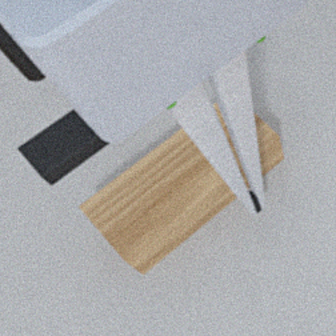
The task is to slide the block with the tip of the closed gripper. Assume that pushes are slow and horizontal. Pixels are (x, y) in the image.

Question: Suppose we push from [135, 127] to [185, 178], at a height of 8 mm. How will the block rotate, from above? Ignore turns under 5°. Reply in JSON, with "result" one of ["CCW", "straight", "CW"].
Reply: {"result": "straight"}
